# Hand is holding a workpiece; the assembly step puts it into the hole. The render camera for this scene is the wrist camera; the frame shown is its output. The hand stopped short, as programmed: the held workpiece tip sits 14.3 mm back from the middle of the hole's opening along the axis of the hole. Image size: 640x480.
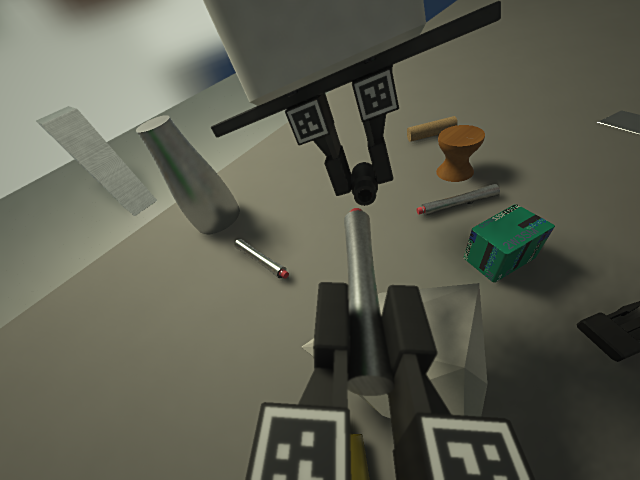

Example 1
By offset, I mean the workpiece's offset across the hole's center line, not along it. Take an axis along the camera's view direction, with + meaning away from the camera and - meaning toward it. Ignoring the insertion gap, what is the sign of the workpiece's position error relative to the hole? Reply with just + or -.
+
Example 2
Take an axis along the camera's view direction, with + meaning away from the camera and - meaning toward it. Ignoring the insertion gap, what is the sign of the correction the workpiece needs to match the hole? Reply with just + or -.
-
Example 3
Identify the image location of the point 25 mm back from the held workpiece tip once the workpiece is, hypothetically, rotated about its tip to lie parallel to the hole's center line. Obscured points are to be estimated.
[356, 246]
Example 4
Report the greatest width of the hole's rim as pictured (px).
14
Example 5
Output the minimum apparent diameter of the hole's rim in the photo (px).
12
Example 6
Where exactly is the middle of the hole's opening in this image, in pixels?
[364, 196]
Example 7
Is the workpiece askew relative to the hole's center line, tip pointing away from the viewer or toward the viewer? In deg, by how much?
2° toward
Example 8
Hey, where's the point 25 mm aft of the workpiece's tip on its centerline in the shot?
[359, 247]
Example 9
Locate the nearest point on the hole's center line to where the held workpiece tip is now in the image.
[365, 210]
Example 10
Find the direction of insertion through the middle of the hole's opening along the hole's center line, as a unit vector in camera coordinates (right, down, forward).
[0.11, -0.61, 0.79]
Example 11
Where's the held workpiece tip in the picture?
[356, 213]
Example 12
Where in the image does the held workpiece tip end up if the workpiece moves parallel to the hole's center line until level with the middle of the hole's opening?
[356, 199]
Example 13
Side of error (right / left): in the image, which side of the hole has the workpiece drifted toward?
Left
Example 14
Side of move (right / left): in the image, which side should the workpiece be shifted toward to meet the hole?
Right
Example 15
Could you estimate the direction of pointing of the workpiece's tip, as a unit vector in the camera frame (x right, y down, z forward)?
[0.06, -0.63, 0.77]
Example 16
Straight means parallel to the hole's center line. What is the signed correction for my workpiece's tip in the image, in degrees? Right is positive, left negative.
2°
